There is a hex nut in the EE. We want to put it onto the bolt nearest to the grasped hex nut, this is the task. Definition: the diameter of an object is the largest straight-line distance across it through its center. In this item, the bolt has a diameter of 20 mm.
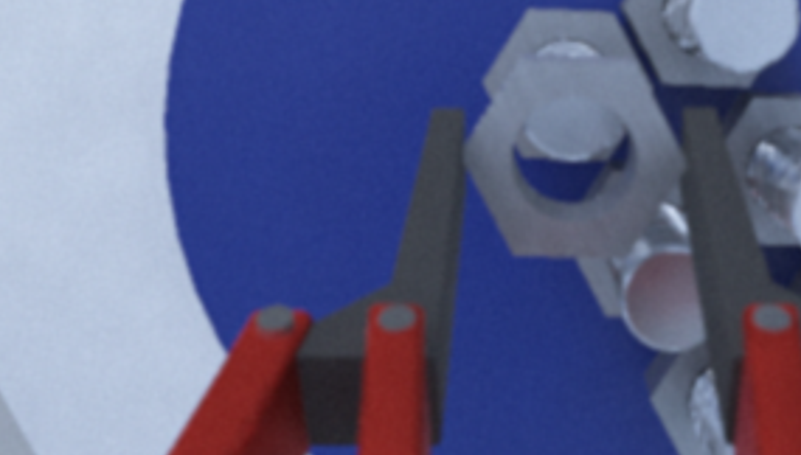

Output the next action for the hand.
Shift the hex nut 6 mm toward the top of the picture. Then push it straight on.

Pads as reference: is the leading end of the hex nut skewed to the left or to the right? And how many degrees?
0 deg
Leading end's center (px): [571, 145]
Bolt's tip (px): [572, 107]
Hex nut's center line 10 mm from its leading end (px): [573, 153]
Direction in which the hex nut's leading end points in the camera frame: [0.00, -0.07, 1.00]

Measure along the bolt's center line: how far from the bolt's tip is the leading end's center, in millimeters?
Unclear when looking along the axis: probably 0 to 15 mm. A look from the side would settle it.
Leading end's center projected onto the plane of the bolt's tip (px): [571, 142]
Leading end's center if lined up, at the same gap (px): [573, 109]
